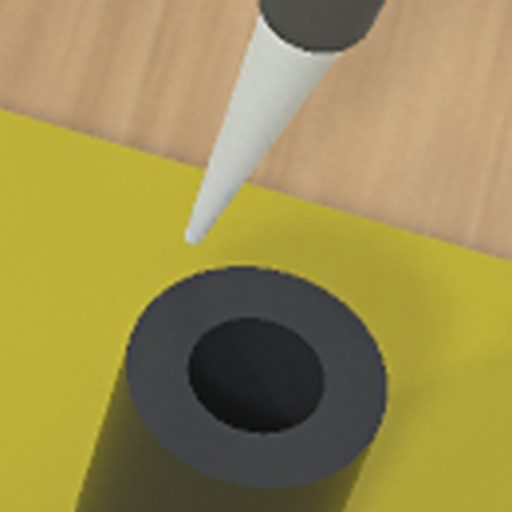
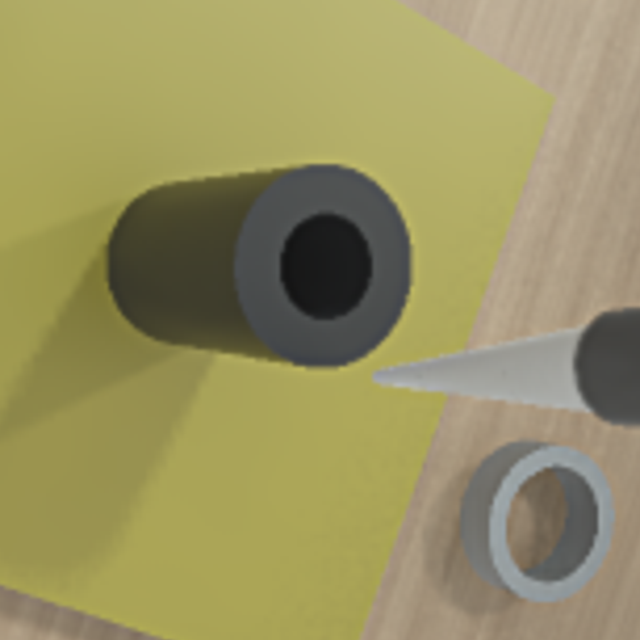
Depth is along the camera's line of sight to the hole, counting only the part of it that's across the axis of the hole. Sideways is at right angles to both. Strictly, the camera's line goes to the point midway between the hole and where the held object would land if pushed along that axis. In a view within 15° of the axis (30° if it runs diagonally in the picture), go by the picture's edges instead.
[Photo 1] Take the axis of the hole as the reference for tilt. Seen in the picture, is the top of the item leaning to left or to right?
right
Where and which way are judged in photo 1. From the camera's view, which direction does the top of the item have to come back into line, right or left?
Left
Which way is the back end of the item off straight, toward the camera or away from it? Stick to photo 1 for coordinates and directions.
Toward the camera, by 5°.
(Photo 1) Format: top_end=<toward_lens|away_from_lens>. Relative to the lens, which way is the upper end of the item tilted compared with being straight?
top_end=toward_lens
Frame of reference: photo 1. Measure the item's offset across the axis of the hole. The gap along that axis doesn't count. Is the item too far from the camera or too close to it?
Too far from the camera, by 11 mm.
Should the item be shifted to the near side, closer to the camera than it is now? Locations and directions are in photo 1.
Yes
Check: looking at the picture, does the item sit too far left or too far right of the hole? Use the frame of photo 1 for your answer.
Too far left
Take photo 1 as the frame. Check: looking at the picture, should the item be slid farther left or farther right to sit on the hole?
Farther right
